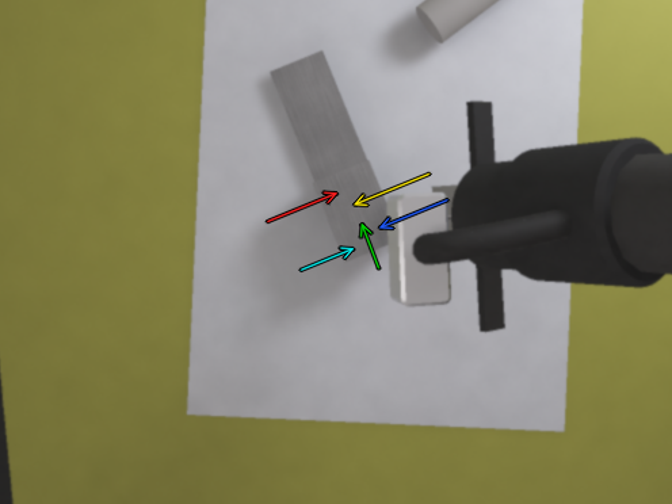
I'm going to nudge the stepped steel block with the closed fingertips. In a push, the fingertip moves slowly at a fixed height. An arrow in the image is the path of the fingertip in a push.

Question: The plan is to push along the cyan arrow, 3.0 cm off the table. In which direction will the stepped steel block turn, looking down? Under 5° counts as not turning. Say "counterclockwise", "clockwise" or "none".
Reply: counterclockwise
